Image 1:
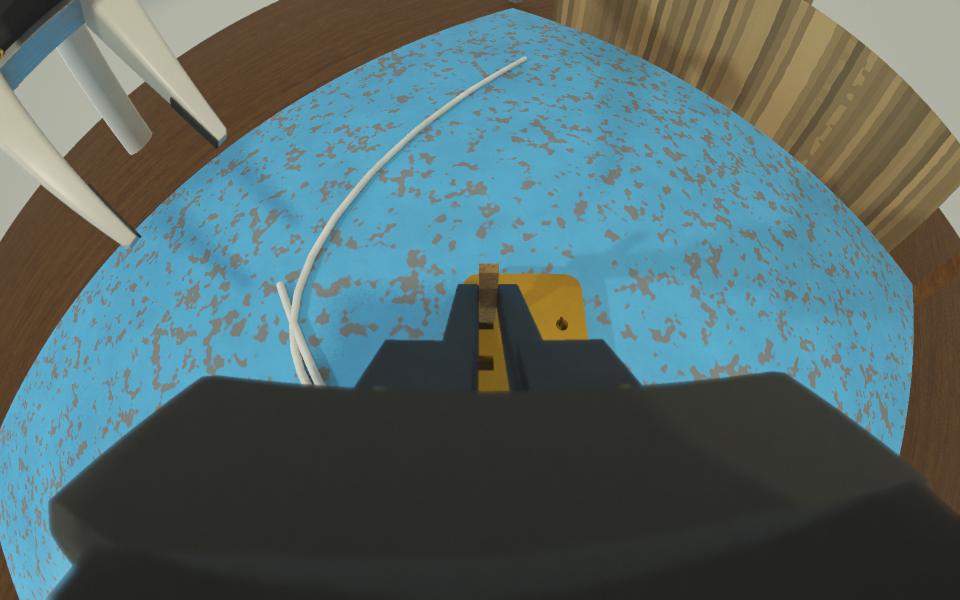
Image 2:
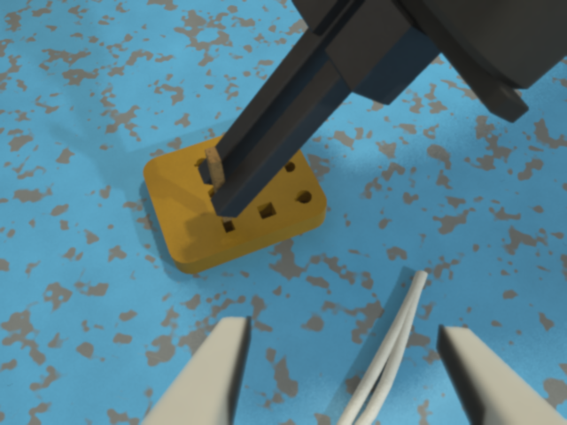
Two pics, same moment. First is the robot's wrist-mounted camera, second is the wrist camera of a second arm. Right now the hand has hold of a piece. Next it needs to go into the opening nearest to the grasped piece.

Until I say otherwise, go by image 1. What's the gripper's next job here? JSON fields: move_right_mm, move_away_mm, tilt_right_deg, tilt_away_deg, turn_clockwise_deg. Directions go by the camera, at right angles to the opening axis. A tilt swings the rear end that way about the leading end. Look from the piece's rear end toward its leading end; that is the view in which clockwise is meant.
{"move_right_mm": -0.6, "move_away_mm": 0.0, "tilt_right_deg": 0, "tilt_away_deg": 0, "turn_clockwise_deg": 0}
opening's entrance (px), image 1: [485, 325]
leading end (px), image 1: [487, 318]
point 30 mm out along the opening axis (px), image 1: [486, 298]
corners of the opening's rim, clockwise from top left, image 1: [477, 320], [493, 320], [493, 329], [477, 329]
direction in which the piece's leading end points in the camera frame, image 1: [0.01, 0.44, 0.90]
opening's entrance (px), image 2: [228, 224]
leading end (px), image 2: [225, 214]
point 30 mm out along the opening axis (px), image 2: [220, 190]
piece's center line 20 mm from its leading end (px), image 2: [220, 191]
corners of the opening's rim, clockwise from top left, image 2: [220, 219], [229, 216], [235, 229], [226, 233]
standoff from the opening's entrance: 8 mm
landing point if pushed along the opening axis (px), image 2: [227, 223]
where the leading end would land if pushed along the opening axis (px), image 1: [486, 325]
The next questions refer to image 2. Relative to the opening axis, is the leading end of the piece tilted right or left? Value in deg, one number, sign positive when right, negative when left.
0
